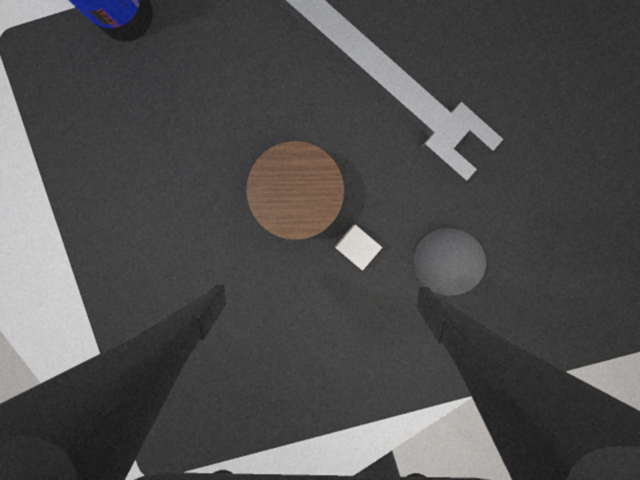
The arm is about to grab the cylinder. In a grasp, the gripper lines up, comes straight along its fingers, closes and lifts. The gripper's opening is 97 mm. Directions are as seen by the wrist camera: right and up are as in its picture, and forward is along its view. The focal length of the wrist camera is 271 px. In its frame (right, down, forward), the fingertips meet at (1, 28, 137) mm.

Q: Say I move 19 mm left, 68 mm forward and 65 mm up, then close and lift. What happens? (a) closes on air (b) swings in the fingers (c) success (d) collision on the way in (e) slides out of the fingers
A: c
